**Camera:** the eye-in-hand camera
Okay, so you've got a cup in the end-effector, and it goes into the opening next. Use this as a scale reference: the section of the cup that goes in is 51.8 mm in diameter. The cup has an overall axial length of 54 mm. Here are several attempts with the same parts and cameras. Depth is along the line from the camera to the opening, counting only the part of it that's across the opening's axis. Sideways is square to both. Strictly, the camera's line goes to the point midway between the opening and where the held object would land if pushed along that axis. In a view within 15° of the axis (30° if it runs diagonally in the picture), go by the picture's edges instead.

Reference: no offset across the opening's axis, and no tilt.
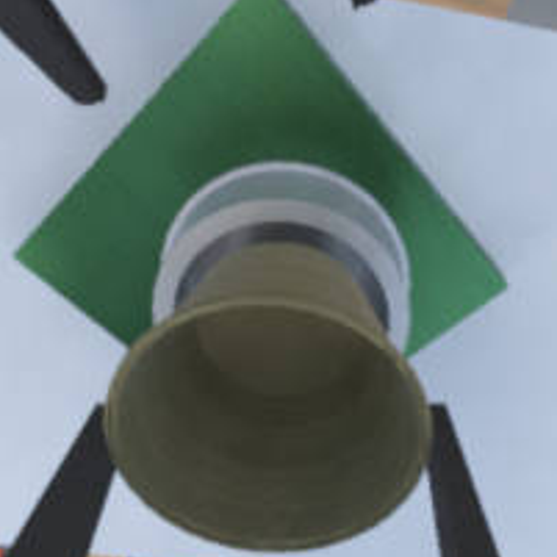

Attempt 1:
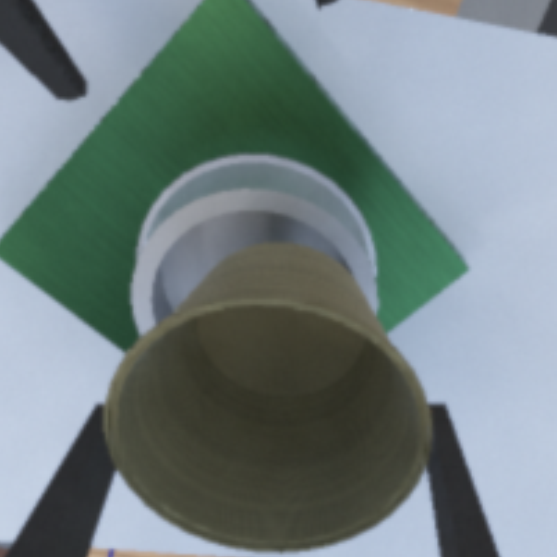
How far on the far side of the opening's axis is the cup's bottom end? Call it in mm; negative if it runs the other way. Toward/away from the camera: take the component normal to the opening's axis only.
-2
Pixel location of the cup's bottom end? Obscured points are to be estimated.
(281, 326)
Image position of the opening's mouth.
(256, 311)
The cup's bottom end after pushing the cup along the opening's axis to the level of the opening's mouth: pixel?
(281, 306)

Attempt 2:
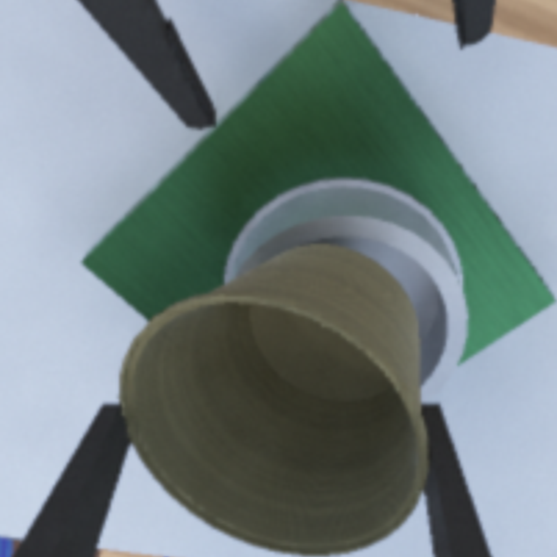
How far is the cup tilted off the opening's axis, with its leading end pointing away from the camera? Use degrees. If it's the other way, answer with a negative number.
0
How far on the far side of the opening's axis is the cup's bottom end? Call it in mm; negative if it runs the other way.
-7
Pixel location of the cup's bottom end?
(331, 329)
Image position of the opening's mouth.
(344, 335)
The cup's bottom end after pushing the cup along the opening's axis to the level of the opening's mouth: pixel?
(331, 316)

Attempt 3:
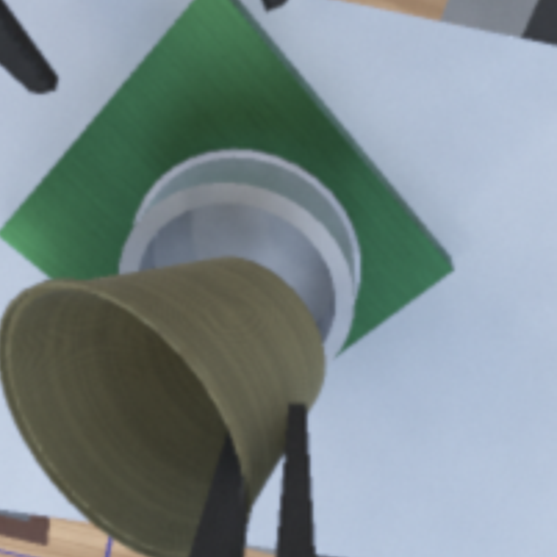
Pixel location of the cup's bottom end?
(248, 344)
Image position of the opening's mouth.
(236, 301)
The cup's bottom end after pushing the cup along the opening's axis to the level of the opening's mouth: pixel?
(258, 301)

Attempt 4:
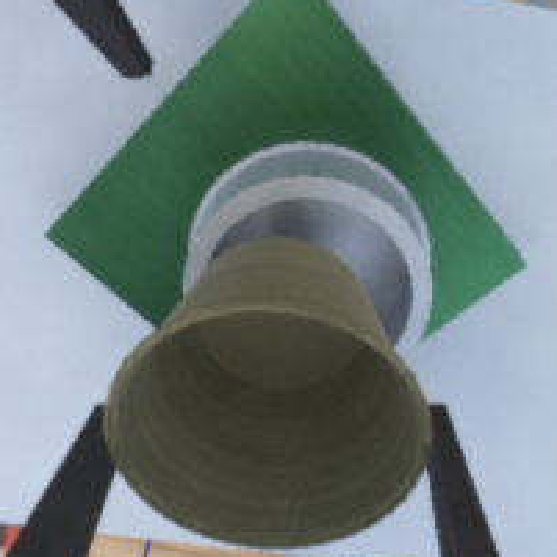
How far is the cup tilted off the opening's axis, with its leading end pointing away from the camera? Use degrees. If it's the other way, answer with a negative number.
-3
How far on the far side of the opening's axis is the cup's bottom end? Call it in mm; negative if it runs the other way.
1
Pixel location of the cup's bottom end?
(281, 320)
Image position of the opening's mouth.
(307, 301)
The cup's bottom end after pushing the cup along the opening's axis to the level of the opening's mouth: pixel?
(283, 303)

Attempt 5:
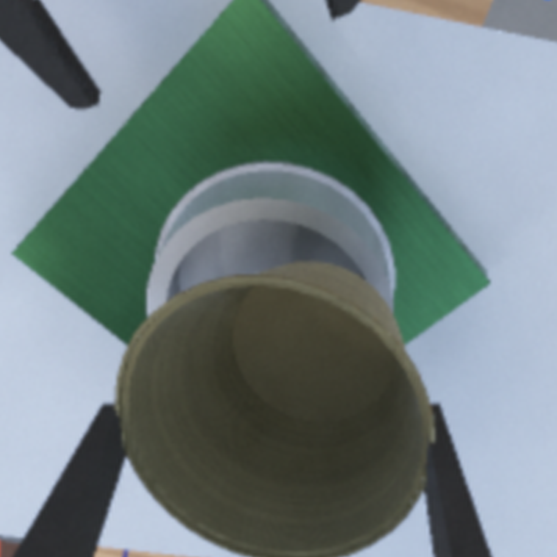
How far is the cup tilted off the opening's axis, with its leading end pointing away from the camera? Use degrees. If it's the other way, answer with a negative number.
8
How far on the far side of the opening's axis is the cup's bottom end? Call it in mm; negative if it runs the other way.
3
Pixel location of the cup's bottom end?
(314, 347)
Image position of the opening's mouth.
(270, 320)
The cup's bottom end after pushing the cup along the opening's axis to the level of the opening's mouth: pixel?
(314, 332)

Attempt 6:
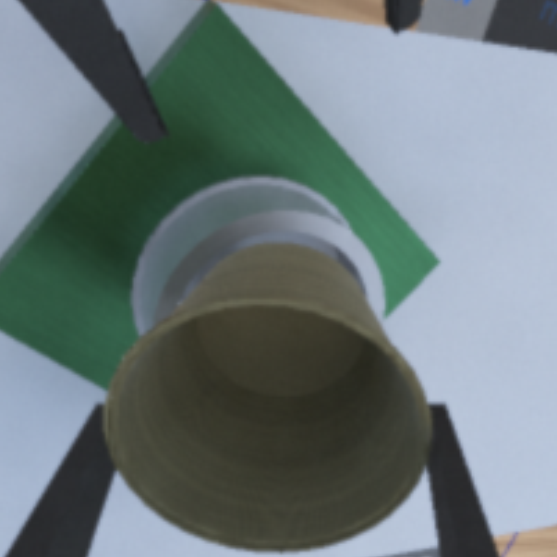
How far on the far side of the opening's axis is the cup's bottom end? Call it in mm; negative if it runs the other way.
-6
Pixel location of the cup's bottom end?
(281, 326)
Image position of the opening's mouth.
(275, 330)
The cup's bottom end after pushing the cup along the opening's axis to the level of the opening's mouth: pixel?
(272, 311)

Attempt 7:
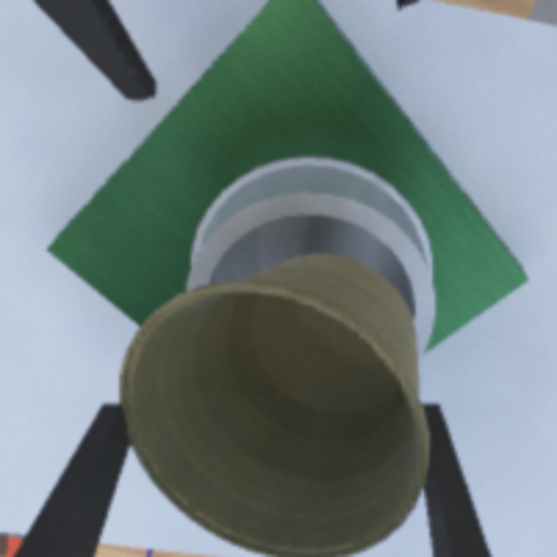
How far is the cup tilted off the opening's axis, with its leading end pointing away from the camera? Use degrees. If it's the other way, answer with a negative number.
5
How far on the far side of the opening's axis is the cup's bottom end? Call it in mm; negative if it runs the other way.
3
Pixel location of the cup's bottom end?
(330, 339)
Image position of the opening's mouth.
(310, 317)
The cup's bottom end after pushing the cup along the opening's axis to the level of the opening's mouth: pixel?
(330, 325)
